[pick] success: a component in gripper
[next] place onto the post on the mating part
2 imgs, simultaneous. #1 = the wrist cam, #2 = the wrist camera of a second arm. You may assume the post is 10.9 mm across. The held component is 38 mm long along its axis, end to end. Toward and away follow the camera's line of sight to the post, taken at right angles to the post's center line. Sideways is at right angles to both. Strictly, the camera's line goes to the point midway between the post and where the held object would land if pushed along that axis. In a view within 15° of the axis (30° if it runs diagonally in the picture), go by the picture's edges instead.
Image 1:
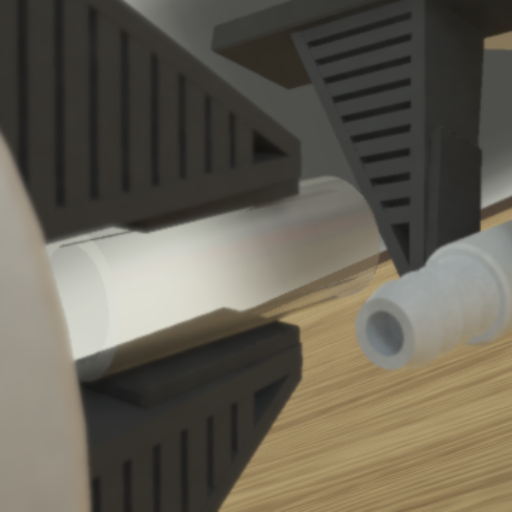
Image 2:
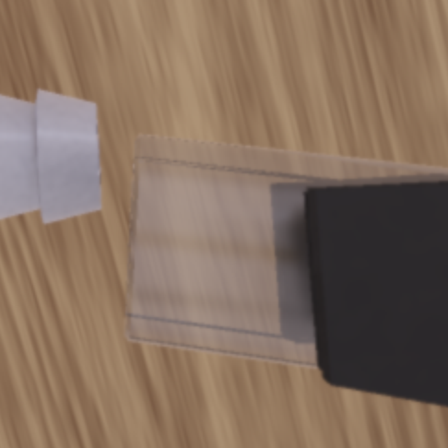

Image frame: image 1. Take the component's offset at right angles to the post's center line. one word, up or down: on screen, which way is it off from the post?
up

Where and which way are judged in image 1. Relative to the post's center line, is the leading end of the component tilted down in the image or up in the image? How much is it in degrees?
Down, 3°

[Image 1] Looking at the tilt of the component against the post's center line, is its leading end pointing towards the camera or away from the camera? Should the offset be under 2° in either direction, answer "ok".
Towards

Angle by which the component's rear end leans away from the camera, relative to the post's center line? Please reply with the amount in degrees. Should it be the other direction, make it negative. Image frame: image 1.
6
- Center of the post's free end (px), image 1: (384, 333)
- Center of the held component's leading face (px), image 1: (335, 235)
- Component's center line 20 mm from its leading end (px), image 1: (212, 267)
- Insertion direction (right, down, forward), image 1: [0.62, -0.01, 0.79]
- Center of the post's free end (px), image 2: (98, 155)
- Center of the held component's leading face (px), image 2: (130, 234)
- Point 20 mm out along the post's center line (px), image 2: (355, 155)
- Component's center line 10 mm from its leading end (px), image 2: (273, 253)
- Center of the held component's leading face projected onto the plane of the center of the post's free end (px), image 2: (100, 234)
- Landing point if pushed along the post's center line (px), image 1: (345, 232)

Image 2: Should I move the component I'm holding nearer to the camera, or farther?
I should move it farther.
